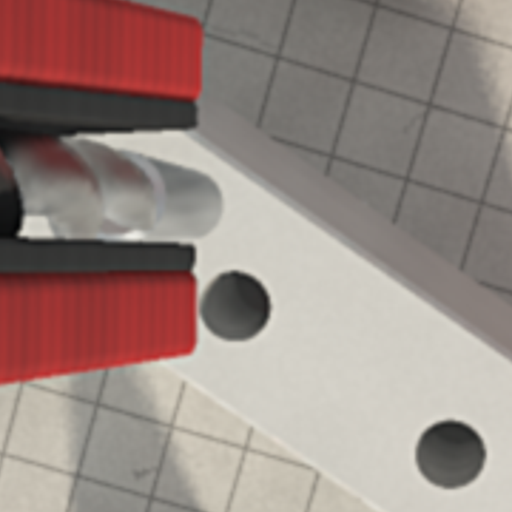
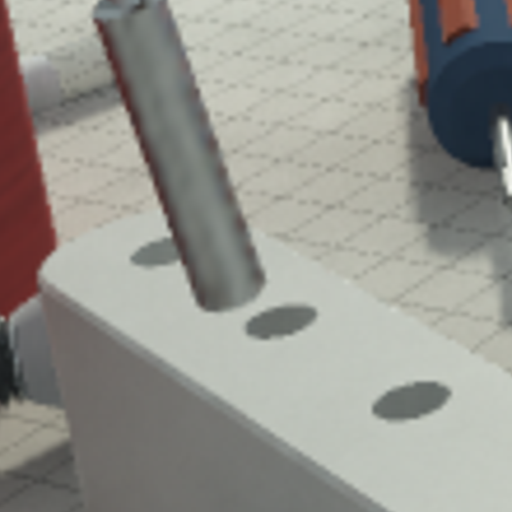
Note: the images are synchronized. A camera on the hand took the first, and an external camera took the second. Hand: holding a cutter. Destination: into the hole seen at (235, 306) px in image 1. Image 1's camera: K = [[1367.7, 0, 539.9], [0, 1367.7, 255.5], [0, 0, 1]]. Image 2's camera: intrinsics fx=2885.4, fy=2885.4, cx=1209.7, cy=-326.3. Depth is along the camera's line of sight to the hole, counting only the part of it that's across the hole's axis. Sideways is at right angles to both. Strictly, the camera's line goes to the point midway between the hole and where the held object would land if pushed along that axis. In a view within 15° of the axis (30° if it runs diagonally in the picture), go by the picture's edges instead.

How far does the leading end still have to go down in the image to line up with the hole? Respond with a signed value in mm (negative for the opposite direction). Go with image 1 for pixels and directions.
12.3
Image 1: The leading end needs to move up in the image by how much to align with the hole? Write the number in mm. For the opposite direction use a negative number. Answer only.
-12.3
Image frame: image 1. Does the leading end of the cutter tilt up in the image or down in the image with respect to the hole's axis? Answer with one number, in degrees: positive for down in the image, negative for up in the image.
6
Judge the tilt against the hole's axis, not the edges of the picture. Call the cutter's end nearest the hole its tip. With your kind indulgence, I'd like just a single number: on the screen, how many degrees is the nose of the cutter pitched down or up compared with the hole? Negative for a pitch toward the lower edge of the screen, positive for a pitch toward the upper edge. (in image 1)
-6°
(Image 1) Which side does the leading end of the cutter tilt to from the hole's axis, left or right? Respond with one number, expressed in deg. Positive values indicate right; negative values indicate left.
-5
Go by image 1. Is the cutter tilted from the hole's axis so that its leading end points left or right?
left
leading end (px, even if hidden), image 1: (187, 204)
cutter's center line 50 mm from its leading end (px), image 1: (76, 192)
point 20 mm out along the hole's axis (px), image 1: (193, 338)
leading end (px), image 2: (233, 297)
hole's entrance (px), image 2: (280, 321)
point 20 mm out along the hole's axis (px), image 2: (250, 160)
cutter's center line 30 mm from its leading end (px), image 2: (147, 55)
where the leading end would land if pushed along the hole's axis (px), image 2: (249, 376)
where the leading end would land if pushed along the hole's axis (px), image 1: (208, 197)
